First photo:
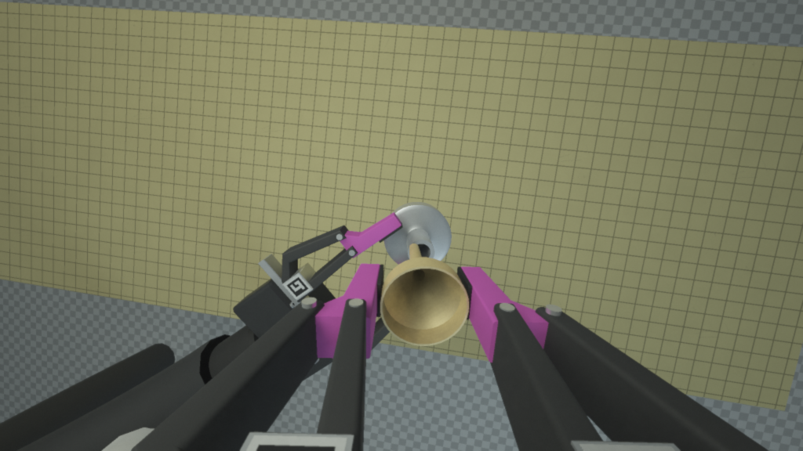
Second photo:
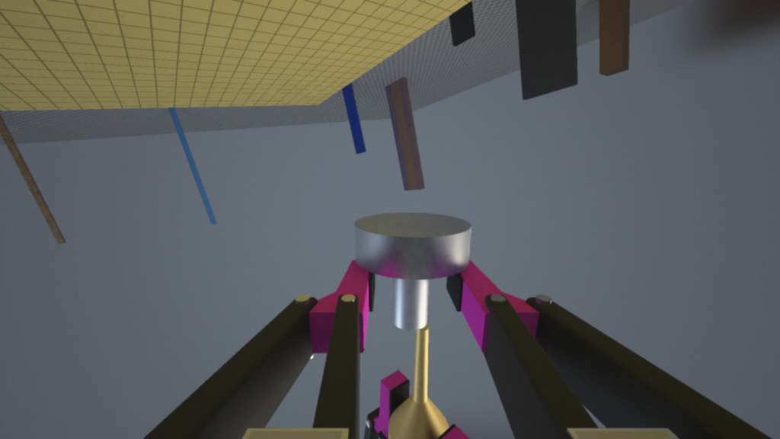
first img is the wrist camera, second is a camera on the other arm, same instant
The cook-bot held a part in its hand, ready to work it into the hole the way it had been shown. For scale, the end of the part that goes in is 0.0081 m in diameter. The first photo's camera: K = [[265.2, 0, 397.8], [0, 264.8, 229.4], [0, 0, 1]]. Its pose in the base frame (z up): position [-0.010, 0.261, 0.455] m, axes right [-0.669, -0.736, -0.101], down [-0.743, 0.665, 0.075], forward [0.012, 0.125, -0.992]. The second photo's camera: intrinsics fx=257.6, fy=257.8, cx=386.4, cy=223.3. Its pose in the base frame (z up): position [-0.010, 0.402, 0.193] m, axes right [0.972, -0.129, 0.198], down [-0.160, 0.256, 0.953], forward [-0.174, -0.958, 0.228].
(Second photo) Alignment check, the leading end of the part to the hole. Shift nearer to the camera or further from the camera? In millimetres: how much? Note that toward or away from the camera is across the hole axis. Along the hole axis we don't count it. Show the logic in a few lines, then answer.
The second photo: tip at [422, 327], hole at [409, 319]
The first photo: tip at [413, 248], hole at [421, 252]
Let g be the gap along the axis, d the offset away from the second photo's camera, and s the offset to the right in the second photo
s ≈ 6.8 mm
In the second photo it looks 3.4 mm out along the axis: 0.84 g - 0.54 d + 0.01 s = 3.4
In the first photo it looks -3.9 mm across the axis (right is positive): 0.88 d - 0.47 s = -3.9
Solving: g = 3.5 mm, d = -0.8 mm
So: Further, 0.8 mm
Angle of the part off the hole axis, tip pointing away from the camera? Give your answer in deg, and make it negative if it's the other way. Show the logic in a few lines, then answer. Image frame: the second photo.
Tip at [422, 327]
50 mm back along its center line: [419, 405]
If it were straight, that would be at [419, 405]
The difference has a component of 0.0 px nearer to the camera
At about 1.58 px/mm, that's 0.0 / 1.58 = 0.0 mm
Its tail end leans asin(0.0 / 50) = 0° that way
So: 0
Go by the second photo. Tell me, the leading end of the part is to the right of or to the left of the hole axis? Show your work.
Tip at [422, 327], hole at [409, 319]
Gap along the axis ≈ 3.4 mm
Pushed straight in, it lands at [422, 321]
Its miss has a component of 13.0 px to the right
Scale that way ≈ 1.92 px/mm
Offset = 13.0 / 1.92 = 6.8 mm
So: Right
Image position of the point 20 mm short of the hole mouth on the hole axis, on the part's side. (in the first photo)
[423, 263]
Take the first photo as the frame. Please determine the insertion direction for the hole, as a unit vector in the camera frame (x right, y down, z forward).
[0.00, -0.25, 0.97]
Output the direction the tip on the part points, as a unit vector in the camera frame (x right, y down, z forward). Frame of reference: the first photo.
[0.00, -0.25, 0.97]
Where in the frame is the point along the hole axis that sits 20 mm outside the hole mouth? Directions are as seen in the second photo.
[408, 352]
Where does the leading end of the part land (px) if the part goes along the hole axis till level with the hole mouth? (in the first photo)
[413, 246]
